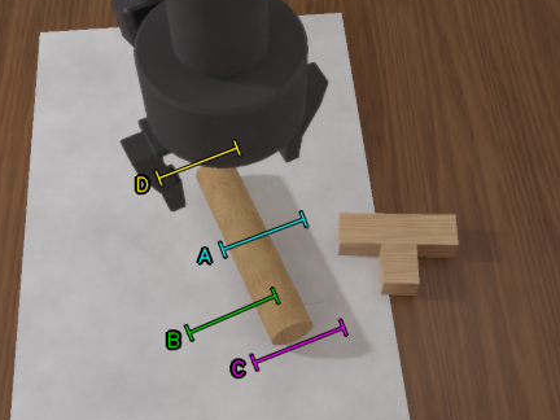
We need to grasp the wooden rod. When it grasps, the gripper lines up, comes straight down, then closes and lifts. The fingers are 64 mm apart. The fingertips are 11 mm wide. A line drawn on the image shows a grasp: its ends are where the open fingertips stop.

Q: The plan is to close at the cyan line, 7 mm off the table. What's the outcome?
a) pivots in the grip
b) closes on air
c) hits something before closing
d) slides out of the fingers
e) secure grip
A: e
